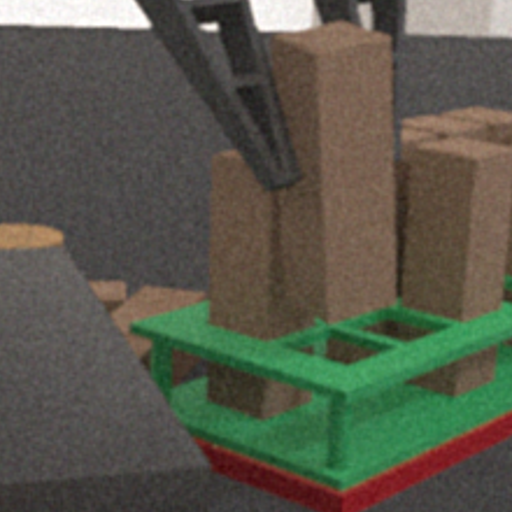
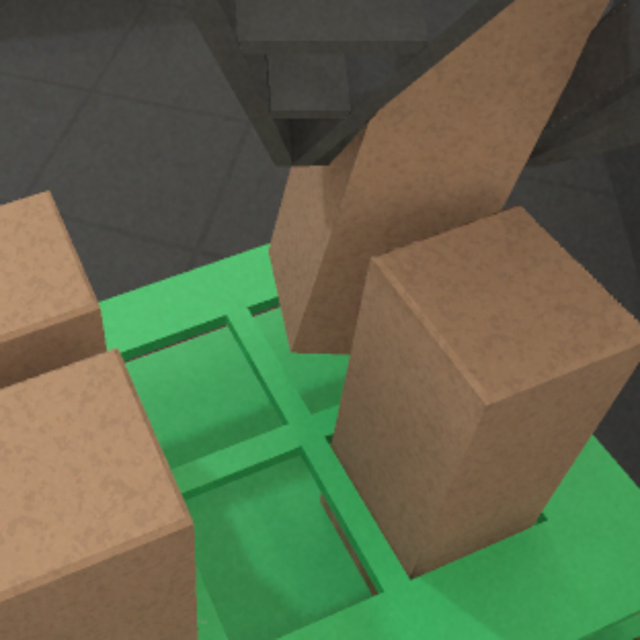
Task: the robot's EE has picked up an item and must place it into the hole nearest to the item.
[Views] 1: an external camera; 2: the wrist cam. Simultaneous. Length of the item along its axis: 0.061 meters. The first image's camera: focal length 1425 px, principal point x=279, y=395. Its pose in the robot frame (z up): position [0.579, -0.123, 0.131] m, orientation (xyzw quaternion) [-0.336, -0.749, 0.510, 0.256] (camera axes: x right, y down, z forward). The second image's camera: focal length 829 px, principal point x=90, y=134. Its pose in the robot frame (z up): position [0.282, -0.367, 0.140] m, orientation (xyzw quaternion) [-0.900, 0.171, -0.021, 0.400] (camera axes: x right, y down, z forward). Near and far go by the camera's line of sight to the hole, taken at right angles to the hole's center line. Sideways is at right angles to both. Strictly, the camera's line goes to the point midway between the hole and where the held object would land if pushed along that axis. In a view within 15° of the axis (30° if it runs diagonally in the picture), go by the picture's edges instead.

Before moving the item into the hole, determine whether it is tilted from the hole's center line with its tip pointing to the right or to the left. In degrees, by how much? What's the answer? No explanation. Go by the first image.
Right, 5°
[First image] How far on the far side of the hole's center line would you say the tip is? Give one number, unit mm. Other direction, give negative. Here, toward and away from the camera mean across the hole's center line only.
1.2
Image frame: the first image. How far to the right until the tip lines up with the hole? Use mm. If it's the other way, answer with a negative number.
0.2
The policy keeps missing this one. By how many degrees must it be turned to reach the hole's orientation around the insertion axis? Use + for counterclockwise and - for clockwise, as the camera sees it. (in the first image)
19°
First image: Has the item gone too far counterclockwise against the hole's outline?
No
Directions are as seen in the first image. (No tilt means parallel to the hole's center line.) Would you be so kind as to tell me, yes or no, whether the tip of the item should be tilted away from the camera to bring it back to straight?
No
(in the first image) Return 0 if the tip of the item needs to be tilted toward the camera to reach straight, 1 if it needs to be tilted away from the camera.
0
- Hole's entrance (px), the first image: x=338, y=346
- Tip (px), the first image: x=340, y=302
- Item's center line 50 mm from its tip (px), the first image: x=331, y=86
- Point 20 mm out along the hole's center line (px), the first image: x=343, y=261
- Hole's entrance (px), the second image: x=336, y=336
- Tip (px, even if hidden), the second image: x=341, y=303
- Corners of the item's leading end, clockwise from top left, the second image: x=271, y=256, x=384, y=260, x=419, y=356, x=293, y=352
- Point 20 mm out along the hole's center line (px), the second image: x=351, y=253
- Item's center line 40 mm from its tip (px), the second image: x=428, y=74
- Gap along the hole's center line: 10.1 mm
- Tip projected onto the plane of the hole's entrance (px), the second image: x=334, y=342
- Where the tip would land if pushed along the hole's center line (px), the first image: x=337, y=344
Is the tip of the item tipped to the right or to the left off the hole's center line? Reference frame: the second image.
Left
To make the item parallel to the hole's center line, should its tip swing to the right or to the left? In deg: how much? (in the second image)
Right, 7°
